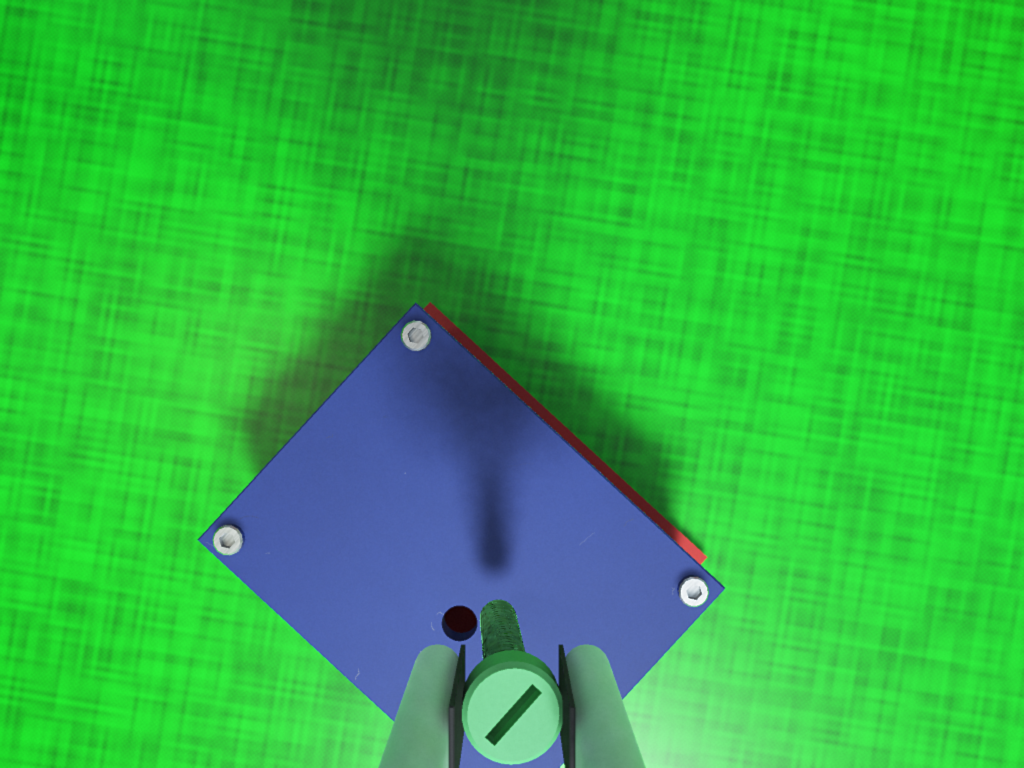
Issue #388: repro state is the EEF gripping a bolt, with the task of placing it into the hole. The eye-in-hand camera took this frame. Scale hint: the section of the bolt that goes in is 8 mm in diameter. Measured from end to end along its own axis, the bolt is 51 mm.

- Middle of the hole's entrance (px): (459, 623)
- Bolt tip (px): (498, 617)
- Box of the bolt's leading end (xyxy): [480, 599, 516, 635]
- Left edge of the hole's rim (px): (441, 620)
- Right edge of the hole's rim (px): (477, 626)
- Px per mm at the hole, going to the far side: 4.4
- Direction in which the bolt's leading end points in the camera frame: [-0.06, 0.02, 1.00]
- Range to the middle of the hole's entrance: 18.5 cm
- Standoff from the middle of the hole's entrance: 12.2 mm
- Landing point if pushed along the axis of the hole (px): (499, 601)
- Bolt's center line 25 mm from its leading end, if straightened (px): (494, 659)
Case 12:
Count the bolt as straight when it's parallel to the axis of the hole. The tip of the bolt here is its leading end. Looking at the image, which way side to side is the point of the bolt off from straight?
Left
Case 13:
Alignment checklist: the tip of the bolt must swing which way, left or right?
right
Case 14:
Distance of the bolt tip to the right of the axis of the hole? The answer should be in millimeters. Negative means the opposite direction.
8.2
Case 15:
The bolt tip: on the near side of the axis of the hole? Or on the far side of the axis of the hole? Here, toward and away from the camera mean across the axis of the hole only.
Near side
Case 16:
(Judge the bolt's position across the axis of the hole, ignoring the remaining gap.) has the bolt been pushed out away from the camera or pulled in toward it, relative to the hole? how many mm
pulled in toward the camera, 6.5 mm
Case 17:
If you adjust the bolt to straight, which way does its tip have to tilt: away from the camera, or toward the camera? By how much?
Toward the camera, 2 degrees
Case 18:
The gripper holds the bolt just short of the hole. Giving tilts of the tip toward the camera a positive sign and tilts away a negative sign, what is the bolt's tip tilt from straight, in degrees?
-2°
